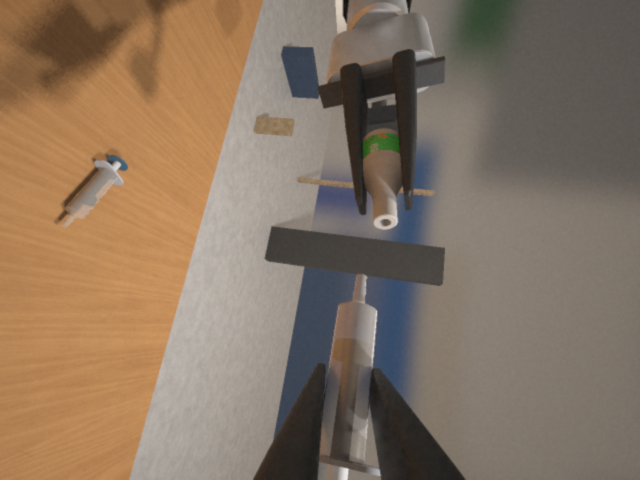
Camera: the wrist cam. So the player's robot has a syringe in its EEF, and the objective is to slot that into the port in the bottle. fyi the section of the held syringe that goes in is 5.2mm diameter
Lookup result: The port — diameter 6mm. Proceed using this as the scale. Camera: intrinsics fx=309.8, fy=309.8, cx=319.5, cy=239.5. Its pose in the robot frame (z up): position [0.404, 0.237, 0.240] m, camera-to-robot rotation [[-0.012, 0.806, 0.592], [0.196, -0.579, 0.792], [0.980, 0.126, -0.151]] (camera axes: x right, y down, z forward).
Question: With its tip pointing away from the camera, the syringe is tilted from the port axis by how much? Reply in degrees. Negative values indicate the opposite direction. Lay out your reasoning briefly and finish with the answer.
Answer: If it were straight, the syringe would be seen about 62° from end-on
It's seen about 63° from end-on
Its rear end leans 63 - 62 = 1° further from the camera, so its tip points nearer to the camera
=> -1
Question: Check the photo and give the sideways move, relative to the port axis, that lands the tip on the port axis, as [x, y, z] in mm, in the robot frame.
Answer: [-0.6, 1.0, 11.0]
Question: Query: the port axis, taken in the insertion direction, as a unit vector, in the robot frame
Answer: [-0.34, 0.93, -0.10]
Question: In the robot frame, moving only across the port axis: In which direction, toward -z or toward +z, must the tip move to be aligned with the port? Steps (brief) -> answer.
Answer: Move to the right ≈ 11.1 mm, along [-0.12, 0.07, 0.99]
Move further from the camera ≈ 0.9 mm, along [0.93, 0.35, 0.09]
z: 11.1 × 0.99 + 0.9 × 0.09 = 11.1 mm
=> +z
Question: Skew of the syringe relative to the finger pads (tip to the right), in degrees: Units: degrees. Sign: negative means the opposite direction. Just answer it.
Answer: 5
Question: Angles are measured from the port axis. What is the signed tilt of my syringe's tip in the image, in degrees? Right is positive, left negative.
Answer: 6°
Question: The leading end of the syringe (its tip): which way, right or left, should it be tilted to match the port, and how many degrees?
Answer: Left, 6°
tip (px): (361, 276)
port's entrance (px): (385, 222)
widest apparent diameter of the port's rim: 13 px
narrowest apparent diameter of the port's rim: 7 px
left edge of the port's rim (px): (378, 222)
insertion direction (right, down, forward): [0.09, -0.83, 0.56]
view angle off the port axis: 53 degrees
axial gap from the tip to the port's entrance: 29.7 mm
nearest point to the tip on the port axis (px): (387, 277)
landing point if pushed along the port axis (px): (362, 222)
